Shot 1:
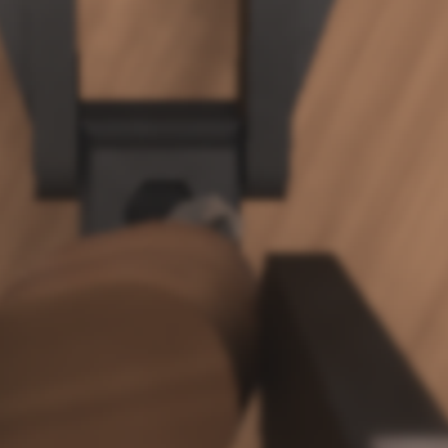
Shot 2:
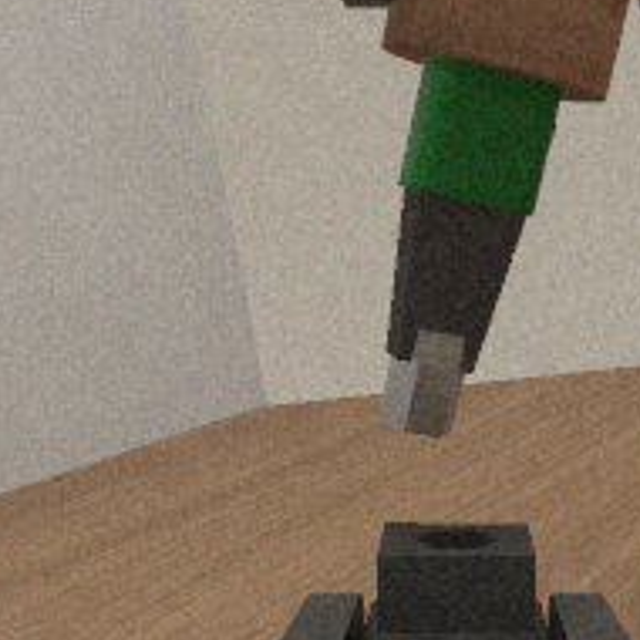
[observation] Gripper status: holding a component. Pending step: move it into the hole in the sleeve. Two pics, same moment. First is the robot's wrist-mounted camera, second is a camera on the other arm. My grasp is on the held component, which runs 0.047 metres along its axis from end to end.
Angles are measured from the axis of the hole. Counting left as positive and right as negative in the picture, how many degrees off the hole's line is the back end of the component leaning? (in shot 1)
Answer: 13°

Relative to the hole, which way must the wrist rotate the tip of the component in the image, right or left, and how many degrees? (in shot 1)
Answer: Left, 13 degrees

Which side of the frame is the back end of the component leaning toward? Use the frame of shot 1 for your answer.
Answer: Left

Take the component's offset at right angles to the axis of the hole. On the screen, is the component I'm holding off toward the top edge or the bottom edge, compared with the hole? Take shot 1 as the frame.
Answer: top

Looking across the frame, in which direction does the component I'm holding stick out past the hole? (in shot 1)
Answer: To the right.

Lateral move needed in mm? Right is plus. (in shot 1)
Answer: -3.8 mm

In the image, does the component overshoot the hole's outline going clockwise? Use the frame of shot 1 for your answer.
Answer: No.

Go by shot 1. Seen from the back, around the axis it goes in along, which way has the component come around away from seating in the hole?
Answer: Counterclockwise
